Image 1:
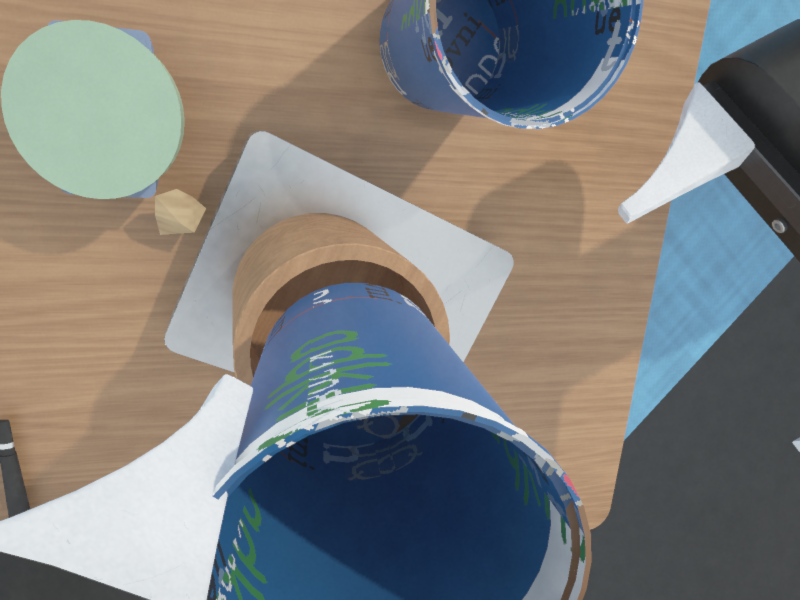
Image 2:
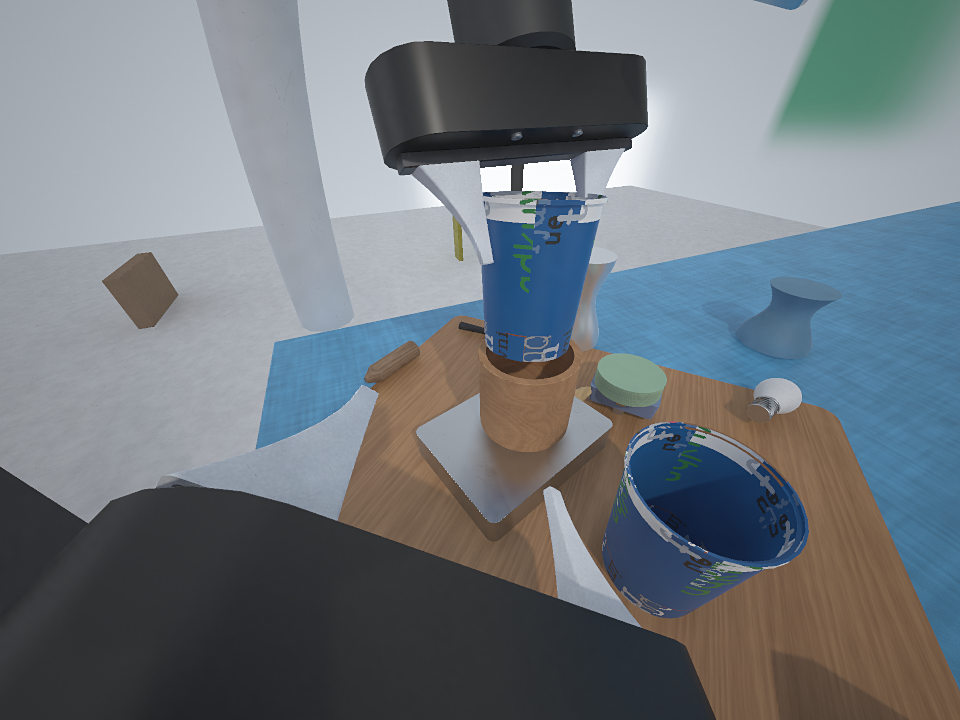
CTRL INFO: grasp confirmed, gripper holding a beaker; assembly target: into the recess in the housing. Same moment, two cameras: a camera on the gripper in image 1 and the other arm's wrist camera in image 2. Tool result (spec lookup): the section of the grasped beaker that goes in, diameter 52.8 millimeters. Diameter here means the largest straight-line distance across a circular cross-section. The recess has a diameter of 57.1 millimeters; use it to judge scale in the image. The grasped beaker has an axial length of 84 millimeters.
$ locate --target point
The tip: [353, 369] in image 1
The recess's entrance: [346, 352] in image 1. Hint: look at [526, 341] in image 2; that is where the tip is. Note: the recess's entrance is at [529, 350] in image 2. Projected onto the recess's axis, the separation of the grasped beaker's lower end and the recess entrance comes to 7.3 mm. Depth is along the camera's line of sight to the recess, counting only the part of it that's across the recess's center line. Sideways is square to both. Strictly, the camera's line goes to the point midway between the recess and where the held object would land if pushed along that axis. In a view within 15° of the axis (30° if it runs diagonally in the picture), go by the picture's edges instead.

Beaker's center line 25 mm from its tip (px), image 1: [360, 410]
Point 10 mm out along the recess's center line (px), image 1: [353, 364]
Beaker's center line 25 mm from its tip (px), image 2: [529, 304]
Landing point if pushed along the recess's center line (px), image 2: [525, 350]
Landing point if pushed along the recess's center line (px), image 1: [348, 359]
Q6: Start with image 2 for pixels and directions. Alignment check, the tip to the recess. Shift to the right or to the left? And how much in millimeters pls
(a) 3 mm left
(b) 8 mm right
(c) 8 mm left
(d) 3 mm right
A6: d
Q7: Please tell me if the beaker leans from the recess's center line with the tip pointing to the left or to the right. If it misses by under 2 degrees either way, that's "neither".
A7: neither
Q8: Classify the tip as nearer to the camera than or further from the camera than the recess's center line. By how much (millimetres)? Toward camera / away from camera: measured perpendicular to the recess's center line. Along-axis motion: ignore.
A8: 0 mm
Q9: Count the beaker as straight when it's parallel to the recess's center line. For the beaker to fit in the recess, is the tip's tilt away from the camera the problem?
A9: No
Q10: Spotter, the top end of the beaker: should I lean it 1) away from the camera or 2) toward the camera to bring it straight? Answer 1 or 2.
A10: 2
